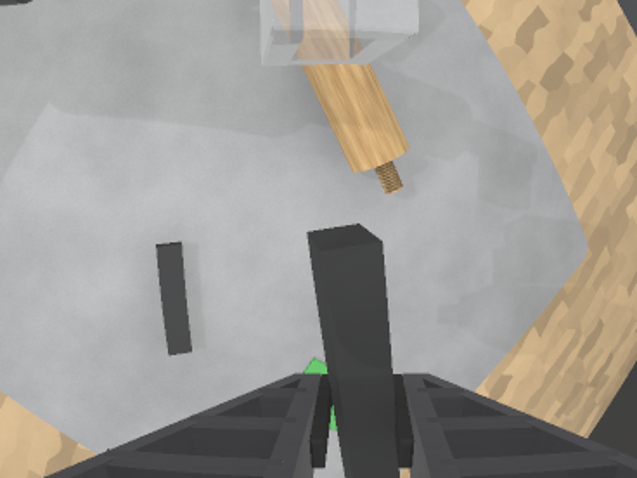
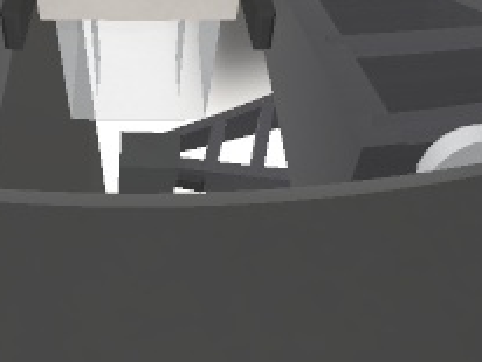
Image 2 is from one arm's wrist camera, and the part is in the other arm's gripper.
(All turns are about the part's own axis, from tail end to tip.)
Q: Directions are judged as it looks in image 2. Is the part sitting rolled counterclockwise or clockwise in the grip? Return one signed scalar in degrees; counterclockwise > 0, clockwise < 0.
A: 15
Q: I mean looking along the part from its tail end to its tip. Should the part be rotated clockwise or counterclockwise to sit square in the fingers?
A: Counterclockwise
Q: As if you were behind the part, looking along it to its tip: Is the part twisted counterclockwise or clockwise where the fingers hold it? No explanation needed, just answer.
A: Clockwise
